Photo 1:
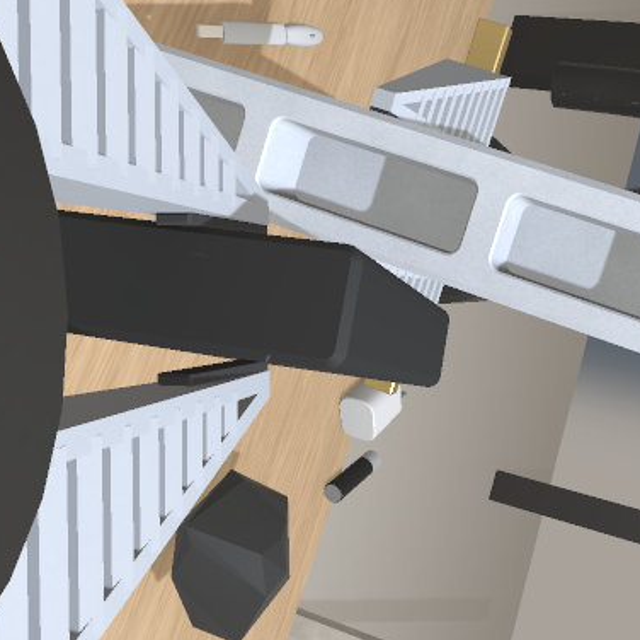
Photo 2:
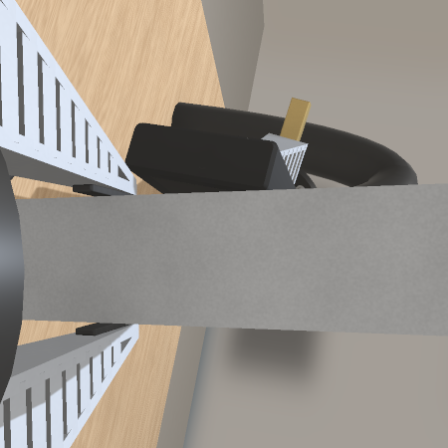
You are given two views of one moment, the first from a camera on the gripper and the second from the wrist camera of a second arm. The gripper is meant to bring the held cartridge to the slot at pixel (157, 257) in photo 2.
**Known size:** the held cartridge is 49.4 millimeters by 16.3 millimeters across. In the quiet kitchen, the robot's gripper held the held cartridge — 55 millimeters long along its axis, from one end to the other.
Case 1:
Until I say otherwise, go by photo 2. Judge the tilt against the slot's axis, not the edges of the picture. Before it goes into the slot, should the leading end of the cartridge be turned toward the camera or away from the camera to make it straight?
toward
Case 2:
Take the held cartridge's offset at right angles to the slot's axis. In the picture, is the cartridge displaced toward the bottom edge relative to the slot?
No
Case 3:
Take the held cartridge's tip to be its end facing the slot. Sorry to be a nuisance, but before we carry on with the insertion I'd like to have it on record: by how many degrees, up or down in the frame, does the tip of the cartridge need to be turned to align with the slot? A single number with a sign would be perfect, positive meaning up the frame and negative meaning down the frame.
-11°
